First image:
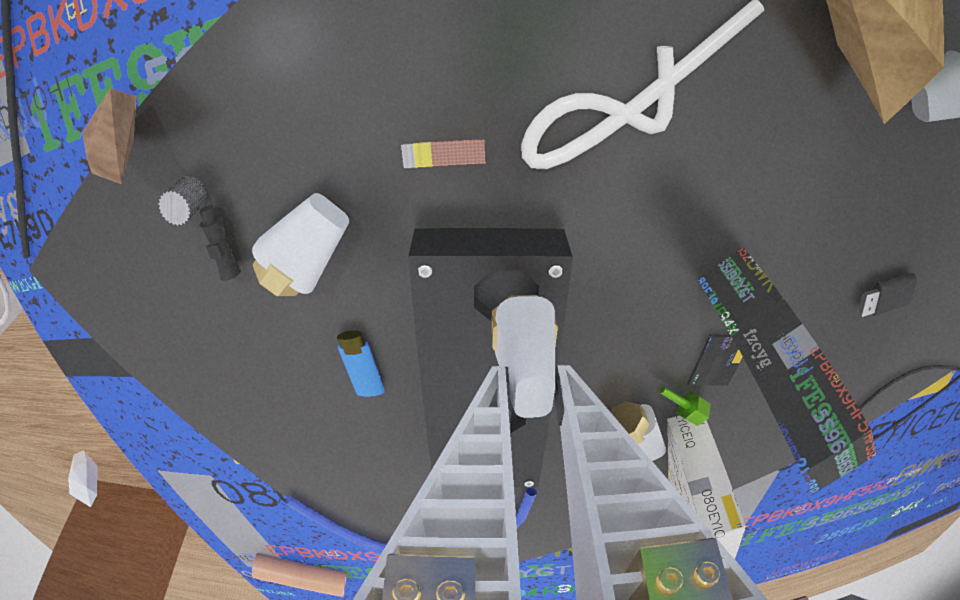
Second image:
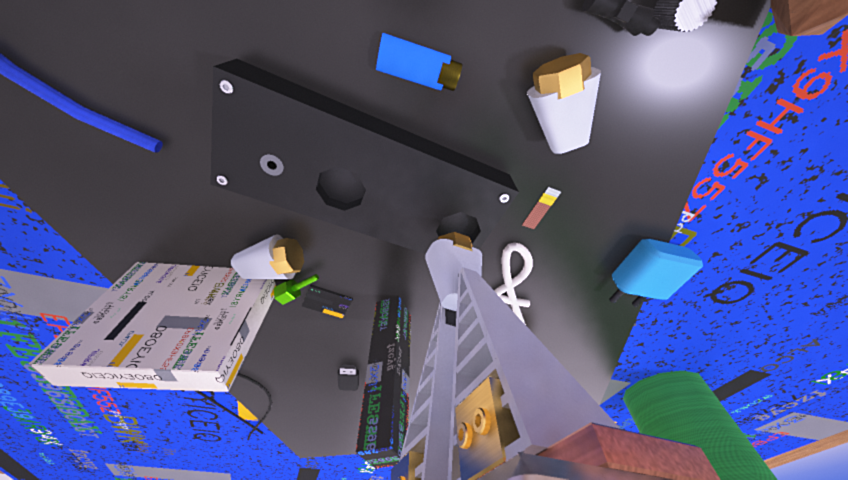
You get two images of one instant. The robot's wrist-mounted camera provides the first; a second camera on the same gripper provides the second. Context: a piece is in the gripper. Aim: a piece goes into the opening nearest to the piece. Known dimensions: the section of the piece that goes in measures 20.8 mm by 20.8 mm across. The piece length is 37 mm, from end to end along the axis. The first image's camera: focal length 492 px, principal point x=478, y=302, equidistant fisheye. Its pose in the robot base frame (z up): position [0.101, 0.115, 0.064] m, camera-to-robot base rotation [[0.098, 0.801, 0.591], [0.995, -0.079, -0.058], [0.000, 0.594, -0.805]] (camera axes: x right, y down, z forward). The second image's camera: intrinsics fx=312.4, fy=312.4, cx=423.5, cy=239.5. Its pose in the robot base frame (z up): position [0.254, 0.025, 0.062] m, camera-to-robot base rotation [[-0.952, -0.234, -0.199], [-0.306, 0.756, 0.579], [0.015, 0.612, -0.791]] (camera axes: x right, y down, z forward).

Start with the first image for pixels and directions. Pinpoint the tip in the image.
x=521, y=318

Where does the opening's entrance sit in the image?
x=506, y=297

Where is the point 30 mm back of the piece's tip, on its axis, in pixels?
x=531, y=379

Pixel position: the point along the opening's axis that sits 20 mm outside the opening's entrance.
x=509, y=333

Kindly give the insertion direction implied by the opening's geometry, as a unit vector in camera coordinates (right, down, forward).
[0.00, -0.59, 0.80]

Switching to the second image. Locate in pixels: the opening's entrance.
x=458, y=231

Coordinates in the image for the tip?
x=452, y=247

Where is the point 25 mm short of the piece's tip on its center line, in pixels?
x=457, y=282

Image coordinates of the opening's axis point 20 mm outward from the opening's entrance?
x=462, y=254

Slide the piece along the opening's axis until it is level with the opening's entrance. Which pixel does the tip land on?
x=450, y=236

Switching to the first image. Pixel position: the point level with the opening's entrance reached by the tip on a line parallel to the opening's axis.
x=519, y=302

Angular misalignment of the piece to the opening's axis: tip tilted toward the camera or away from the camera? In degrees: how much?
away, 1.4°

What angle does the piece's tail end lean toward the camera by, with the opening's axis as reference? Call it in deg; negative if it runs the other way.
1.4

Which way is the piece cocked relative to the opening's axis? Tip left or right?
left

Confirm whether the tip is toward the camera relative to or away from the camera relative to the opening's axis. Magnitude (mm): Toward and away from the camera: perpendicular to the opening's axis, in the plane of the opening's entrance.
away, 2.8 mm

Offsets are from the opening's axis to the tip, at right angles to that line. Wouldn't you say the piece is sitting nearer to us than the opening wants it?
No

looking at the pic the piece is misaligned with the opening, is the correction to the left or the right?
to the left

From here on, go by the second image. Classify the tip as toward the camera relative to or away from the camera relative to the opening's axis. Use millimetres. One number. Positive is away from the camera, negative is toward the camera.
2.9
